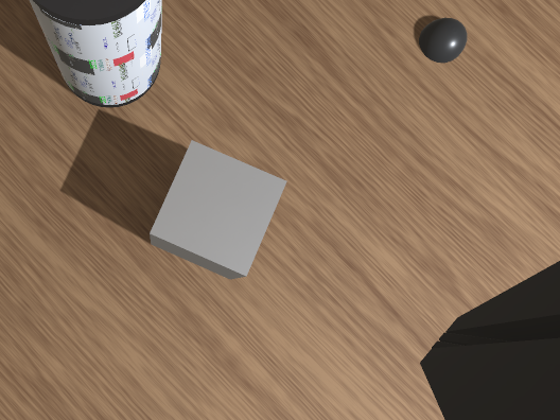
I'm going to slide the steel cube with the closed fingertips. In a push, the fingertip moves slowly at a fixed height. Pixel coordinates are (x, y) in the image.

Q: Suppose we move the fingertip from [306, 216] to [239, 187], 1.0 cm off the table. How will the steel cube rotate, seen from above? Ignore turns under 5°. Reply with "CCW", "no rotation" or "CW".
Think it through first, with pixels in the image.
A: In the image, it goes mostly left.
The center of mass is at [212, 215]. Projected to the push's height, it's at [209, 220].
The push's line passes above the center of mass.
Pushing left, above the center of mass, turns it counterclockwise.
Answer: CCW
